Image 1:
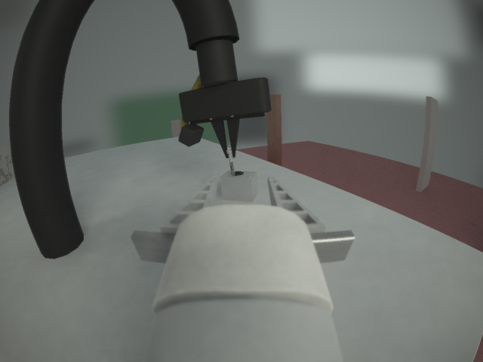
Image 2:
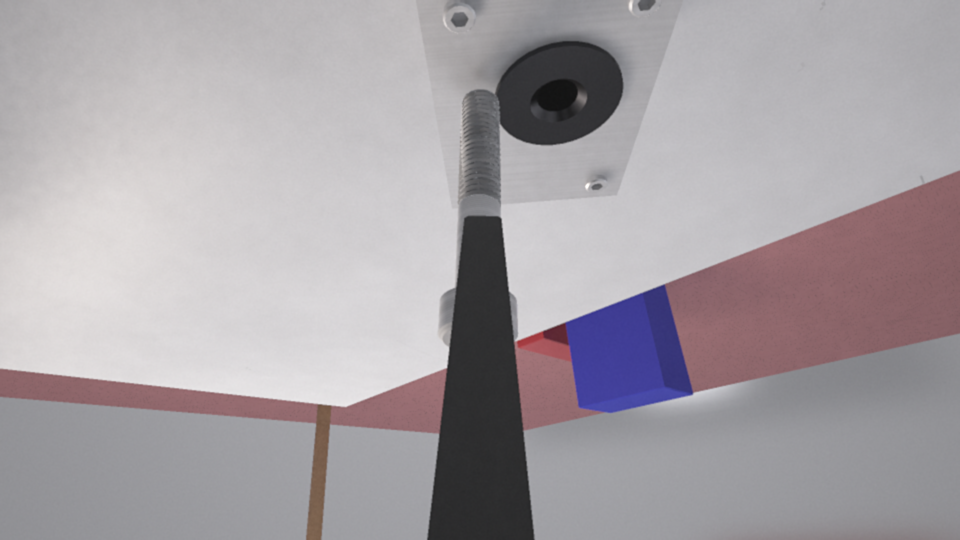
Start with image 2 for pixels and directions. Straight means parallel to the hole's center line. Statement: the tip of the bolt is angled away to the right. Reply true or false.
true
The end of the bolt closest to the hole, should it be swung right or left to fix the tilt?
It should be swung left.
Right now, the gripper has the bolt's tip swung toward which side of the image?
Right
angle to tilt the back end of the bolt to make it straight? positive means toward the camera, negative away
-4.4°
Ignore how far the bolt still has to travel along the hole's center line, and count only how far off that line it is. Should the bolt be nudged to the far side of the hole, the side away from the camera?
Yes
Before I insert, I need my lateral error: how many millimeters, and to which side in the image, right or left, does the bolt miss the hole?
12 mm, left
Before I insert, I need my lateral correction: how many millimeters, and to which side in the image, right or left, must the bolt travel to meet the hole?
12 mm, right
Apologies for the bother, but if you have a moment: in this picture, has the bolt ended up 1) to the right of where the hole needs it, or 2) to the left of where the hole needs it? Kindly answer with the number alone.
2
